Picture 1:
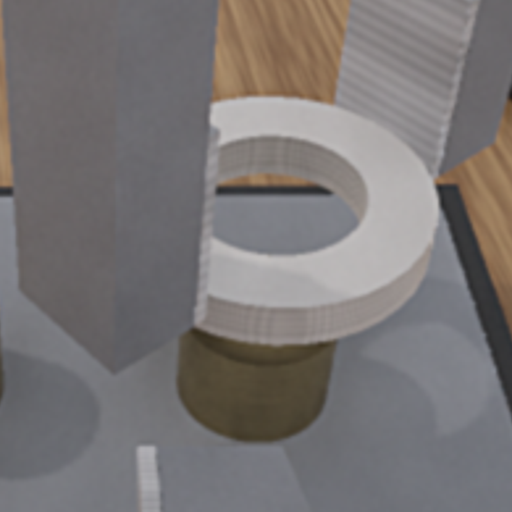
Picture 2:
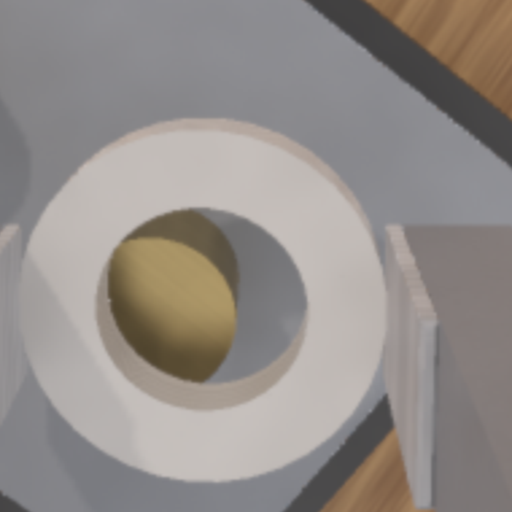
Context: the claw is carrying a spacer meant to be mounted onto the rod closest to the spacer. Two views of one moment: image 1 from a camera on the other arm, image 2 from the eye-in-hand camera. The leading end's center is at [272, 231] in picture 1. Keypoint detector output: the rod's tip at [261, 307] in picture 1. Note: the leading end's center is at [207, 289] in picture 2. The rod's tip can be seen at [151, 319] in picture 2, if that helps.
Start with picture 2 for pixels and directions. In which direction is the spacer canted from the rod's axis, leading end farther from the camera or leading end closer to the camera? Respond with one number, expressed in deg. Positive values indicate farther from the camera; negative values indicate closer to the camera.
-1
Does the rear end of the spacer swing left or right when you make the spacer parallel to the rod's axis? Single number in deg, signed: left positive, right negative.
-3
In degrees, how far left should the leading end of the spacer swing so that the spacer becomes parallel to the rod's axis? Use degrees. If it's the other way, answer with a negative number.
+3
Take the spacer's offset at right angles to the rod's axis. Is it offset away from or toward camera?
Toward
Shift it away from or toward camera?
Away
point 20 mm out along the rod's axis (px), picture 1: [274, 199]
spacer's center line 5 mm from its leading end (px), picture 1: [274, 205]
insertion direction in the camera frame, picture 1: [-0.01, 0.73, 0.68]
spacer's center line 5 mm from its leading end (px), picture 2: [203, 303]
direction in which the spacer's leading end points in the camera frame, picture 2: [0.05, -0.17, 0.98]
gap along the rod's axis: 0.006 m
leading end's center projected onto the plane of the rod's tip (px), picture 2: [210, 273]
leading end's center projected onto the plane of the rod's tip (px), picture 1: [268, 260]
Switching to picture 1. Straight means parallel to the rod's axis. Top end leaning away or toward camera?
toward
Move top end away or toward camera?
away
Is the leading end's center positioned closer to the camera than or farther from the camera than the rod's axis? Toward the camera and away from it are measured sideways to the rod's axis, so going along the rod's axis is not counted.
farther
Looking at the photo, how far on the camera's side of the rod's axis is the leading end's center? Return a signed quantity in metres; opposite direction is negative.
-0.010
